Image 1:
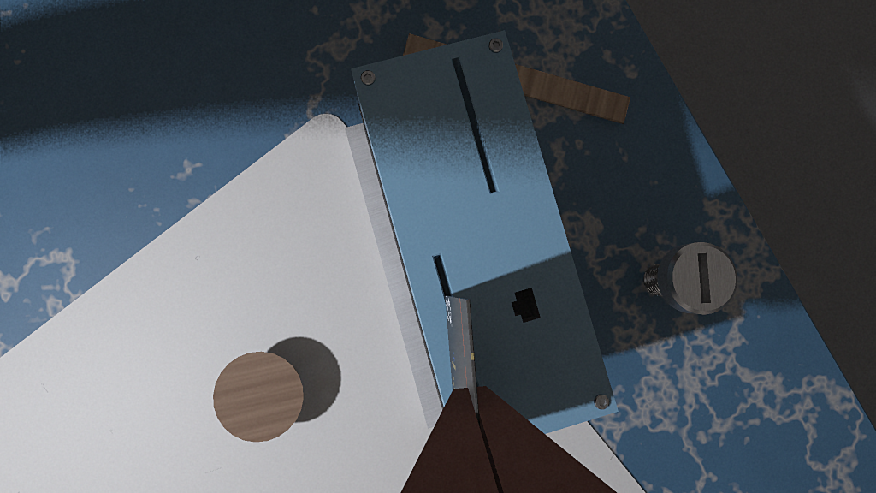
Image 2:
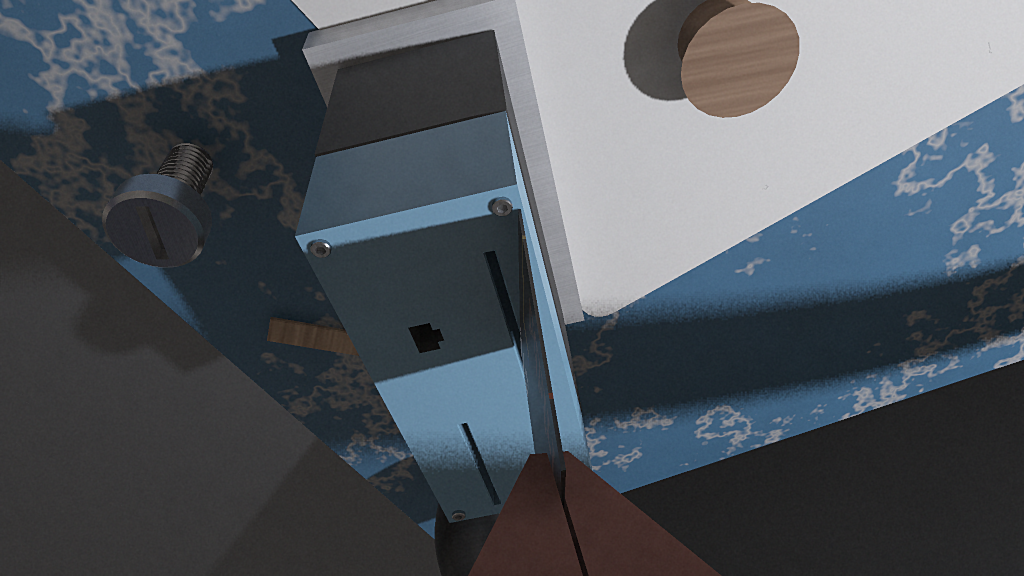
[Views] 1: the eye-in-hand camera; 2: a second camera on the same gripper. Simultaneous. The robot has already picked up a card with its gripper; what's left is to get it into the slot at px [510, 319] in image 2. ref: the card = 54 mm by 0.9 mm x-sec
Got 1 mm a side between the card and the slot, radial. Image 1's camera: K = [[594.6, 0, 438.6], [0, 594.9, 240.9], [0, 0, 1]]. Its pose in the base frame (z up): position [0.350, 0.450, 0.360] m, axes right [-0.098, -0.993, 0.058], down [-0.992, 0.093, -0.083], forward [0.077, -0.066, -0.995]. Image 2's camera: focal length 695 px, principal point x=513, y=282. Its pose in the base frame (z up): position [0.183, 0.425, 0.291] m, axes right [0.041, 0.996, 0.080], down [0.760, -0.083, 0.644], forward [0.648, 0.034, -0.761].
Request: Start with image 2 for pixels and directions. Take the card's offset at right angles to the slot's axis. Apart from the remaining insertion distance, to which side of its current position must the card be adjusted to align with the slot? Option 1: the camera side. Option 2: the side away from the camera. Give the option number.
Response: 2
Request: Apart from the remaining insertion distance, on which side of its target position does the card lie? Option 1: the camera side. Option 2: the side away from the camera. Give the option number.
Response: 1
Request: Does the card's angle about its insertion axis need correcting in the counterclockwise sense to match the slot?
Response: Yes.
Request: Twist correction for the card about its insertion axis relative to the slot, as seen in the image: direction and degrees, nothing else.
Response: counterclockwise 11°
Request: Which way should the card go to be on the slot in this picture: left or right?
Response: left
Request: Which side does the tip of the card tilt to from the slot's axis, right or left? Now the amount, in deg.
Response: Left, 1°
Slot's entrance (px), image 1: x=456, y=325
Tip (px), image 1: x=451, y=366
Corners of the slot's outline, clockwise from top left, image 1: x=433, y=256, x=440, y=254, x=480, y=395, x=473, y=398
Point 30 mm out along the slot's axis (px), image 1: x=464, y=330
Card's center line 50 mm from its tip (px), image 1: x=463, y=388
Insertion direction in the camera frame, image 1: [-0.06, 0.08, 0.99]
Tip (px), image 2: x=520, y=282
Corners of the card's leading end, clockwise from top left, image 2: x=517, y=212, x=520, y=212, x=522, y=342, x=520, y=342
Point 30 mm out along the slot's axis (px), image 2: x=519, y=391
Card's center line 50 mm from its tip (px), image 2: x=539, y=411
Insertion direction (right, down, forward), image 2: [-0.08, -0.64, 0.76]
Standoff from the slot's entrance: 0 mm
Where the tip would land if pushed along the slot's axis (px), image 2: x=520, y=282
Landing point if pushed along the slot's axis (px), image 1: x=451, y=366
